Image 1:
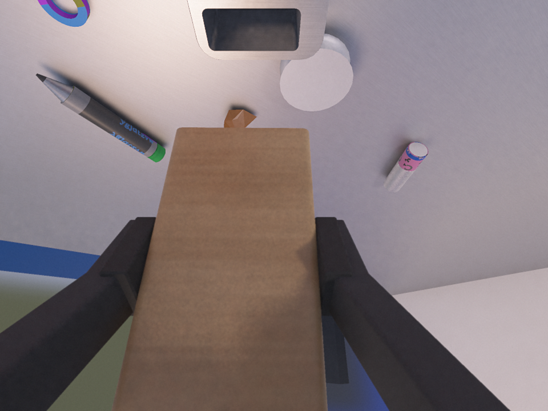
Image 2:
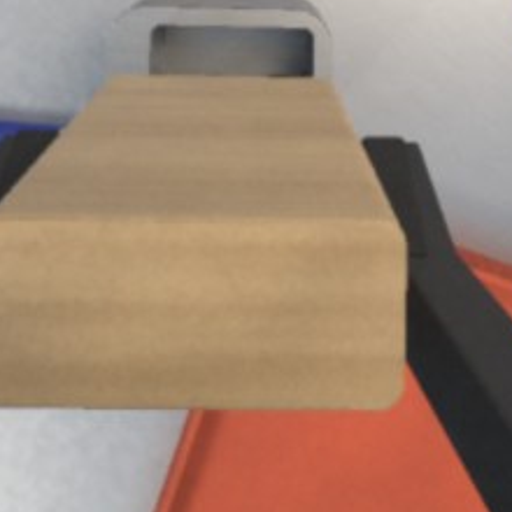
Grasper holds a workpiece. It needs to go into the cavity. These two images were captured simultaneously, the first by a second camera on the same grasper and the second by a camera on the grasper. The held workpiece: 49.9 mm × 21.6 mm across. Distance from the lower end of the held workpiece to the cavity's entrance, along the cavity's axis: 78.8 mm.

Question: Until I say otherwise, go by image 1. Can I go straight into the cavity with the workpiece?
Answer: Yes. It's lined up and straight, so guide it straight in.

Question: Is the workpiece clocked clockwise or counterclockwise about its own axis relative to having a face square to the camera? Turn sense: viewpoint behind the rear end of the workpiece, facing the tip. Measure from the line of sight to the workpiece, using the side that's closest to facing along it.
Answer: Counterclockwise
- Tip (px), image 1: (244, 145)
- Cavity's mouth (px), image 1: (252, 31)
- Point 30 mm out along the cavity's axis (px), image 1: (250, 67)
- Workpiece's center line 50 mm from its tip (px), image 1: (235, 269)
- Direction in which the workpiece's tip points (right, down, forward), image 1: [0.01, -0.88, 0.47]
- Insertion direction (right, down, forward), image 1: [0.00, -0.88, 0.48]
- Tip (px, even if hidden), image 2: (219, 126)
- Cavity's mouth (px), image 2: (231, 62)
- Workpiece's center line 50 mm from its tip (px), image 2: (207, 205)
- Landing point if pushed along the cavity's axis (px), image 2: (232, 63)
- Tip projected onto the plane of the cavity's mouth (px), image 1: (252, 31)
